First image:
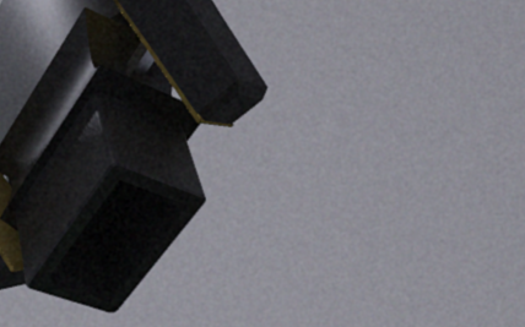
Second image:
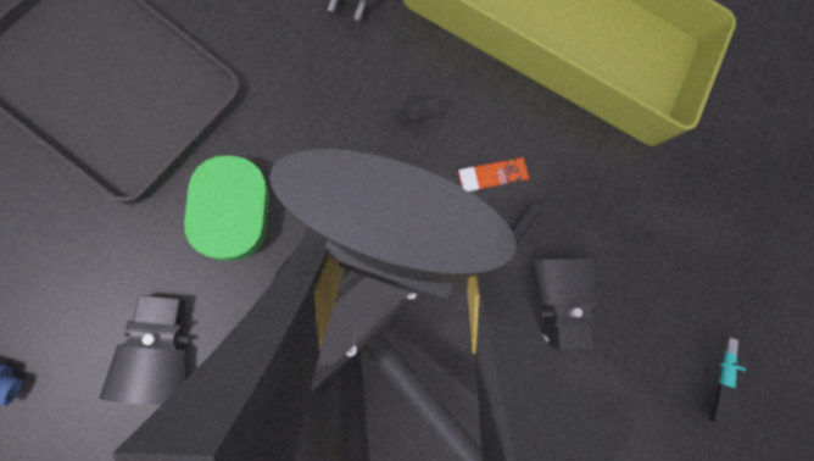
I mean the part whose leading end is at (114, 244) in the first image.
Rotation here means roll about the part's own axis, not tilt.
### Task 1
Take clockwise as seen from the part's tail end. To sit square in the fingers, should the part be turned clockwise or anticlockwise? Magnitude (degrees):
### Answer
Anticlockwise, 17.6°
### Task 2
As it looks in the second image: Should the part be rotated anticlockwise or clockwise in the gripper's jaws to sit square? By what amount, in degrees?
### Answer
Anticlockwise, 17.6°
